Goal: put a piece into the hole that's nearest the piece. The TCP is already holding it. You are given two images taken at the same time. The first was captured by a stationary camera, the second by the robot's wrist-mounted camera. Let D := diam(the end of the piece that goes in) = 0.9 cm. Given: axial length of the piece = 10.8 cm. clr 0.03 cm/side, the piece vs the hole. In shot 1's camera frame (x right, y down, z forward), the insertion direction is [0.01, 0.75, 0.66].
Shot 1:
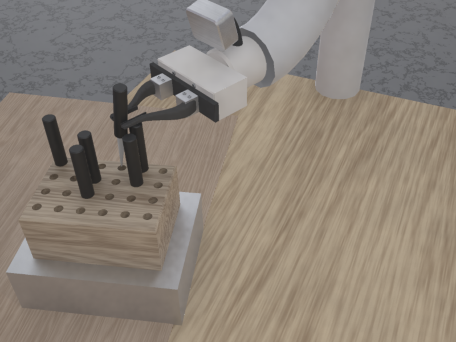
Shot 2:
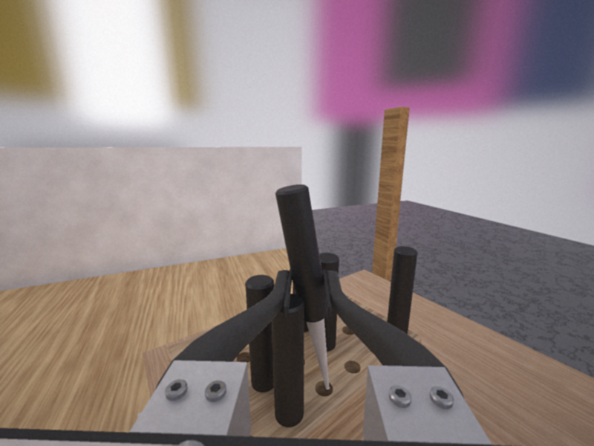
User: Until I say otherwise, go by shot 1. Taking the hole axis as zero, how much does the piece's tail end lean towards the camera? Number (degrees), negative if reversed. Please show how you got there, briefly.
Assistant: Bottom at (121, 165)
50 mm back along its center line: (120, 132)
If it were straight, that would be at (114, 128)
The difference has a component of 3.6 px towards the camera
At about 0.57 px/mm, that's 3.6 / 0.57 = 6.3 mm
Its tail end leans asin(6.3 / 50) = 7° that way, so its bottom points away from the camera
Answer: 7
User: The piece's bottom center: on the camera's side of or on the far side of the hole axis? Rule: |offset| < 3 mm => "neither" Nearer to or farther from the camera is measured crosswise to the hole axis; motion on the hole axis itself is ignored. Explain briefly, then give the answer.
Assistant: Shot 1: bottom at (121, 165), hole at (121, 167)
Shot 2: bottom at (327, 388), hole at (323, 388)
Let g be the gap along the axis, d the offset away from shot 1's camera, and s the offset to the right in shot 1
s ≈ 0.1 mm
In shot 1 it looks 2.3 mm out along the axis: 0.77 g + 0.64 d = 2.3
In shot 2 it looks 1.8 mm across the axis (right is positive): 0.93 d - 0.38 s = 1.8
Solving: g = 1.3 mm, d = 2.0 mm
Answer: neither
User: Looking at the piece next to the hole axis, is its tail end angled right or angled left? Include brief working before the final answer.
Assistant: Bottom at (121, 165)
50 mm back along its center line: (120, 132)
If it were straight, that would be at (114, 128)
The difference has a component of 5.6 px right
At about 0.99 px/mm, that's 5.6 / 0.99 = 5.7 mm
Its tail end leans asin(5.7 / 50) = 7° that way, so its bottom points left
Answer: Right
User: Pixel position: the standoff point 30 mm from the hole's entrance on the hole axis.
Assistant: (117, 146)
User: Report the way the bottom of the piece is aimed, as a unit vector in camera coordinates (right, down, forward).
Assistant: [-0.13, 0.68, 0.72]
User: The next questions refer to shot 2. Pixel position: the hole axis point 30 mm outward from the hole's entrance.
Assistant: (325, 340)
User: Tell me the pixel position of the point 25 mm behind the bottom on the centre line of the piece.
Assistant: (320, 350)
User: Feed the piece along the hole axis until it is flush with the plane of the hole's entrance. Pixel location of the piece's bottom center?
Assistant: (327, 390)
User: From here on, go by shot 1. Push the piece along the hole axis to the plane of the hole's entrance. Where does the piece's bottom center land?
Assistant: (121, 166)
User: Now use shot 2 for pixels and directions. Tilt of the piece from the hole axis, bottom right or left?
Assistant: Right
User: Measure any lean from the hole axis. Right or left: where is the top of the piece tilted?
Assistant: left
